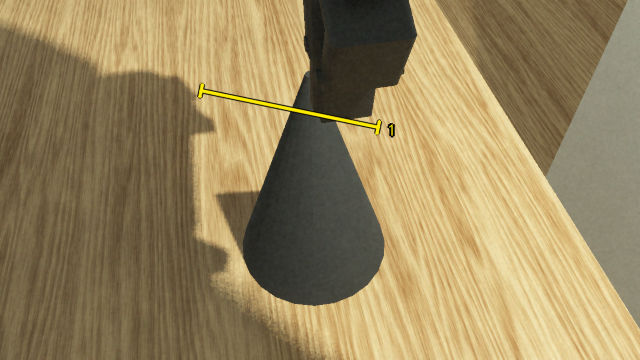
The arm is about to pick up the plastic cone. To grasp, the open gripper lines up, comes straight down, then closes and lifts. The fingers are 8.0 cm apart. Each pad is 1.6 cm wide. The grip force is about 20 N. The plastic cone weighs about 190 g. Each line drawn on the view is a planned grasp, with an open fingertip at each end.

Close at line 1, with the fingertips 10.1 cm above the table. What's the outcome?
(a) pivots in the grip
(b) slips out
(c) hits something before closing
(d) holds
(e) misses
d
